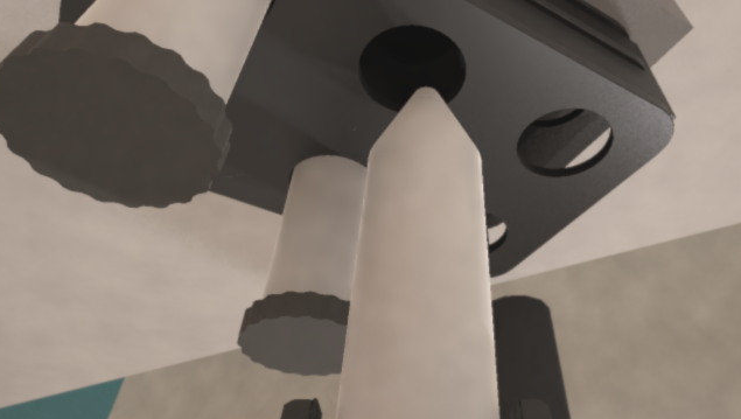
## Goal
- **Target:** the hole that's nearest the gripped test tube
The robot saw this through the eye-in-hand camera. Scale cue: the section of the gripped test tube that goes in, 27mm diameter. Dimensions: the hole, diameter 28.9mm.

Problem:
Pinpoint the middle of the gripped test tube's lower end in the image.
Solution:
[426, 96]

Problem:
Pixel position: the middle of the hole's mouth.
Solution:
[412, 72]

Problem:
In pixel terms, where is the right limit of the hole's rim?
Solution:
[466, 73]

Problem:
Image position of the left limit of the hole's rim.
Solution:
[358, 71]

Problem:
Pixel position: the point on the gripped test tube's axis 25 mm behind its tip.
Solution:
[424, 166]

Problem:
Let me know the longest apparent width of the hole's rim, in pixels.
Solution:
108

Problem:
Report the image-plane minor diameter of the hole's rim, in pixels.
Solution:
88

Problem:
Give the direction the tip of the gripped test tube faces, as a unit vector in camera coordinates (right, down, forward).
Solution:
[0.02, -0.74, 0.67]

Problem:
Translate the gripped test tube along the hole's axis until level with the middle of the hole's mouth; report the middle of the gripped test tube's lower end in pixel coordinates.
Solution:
[426, 90]

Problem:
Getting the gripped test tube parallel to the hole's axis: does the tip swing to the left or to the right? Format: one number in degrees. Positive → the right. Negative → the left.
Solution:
-1

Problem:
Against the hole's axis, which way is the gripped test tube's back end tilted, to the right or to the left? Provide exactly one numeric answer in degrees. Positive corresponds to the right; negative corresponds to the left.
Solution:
-1

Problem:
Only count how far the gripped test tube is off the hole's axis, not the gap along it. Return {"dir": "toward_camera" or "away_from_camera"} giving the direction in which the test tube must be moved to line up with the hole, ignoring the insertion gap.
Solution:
{"dir": "toward_camera"}

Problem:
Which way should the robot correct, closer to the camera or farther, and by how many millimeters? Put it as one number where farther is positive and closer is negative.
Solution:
-5.9 mm

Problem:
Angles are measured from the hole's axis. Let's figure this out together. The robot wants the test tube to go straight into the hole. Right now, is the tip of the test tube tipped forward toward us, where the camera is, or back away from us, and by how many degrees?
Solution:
Forward toward us, 3 degrees.

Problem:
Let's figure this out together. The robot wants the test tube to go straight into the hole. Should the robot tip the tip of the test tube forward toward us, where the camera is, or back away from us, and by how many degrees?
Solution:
Back away from us, 3 degrees.

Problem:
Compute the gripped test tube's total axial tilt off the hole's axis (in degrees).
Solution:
4
